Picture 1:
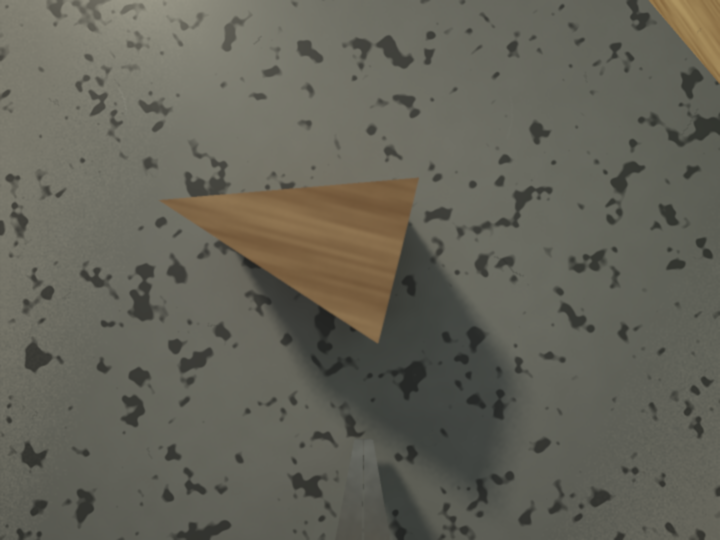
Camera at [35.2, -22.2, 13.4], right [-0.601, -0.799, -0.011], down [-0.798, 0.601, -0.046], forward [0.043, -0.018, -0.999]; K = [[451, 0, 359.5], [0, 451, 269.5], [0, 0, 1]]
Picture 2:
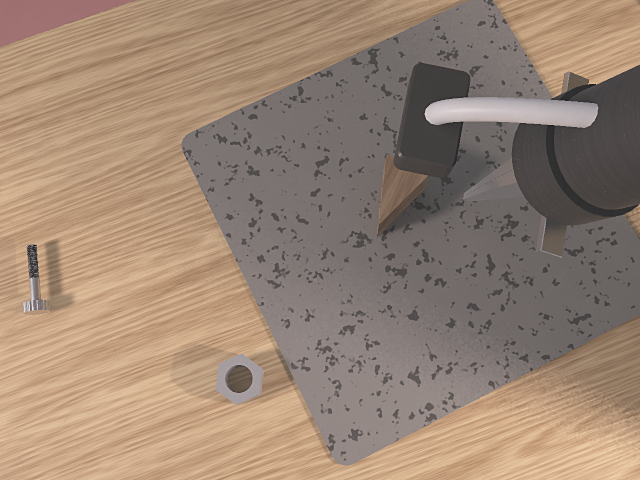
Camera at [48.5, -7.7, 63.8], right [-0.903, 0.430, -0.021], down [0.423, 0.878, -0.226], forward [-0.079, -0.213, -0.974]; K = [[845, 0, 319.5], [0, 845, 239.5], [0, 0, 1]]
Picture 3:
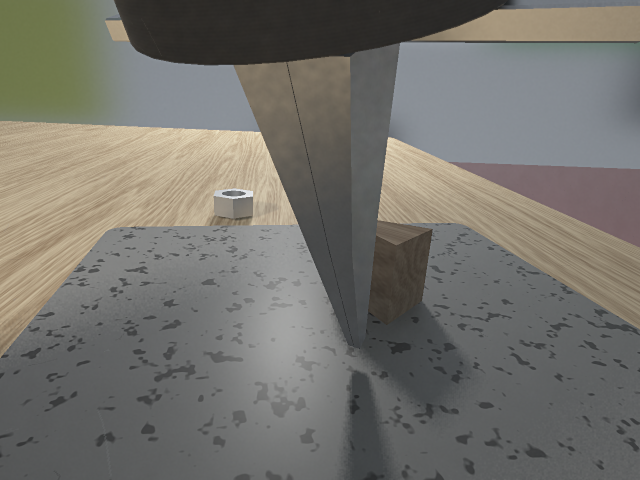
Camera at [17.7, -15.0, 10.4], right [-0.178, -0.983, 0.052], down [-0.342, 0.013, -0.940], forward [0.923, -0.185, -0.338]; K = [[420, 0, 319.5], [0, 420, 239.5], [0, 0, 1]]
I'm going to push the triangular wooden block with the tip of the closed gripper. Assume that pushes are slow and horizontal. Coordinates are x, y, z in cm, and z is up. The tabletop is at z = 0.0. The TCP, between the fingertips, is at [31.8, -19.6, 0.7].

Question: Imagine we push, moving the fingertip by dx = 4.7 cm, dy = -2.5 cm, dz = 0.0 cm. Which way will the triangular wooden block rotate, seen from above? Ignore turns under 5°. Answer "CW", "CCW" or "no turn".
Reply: CCW

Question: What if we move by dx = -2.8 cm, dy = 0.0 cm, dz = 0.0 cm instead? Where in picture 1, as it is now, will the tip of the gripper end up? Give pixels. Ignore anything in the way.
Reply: [425, 527]
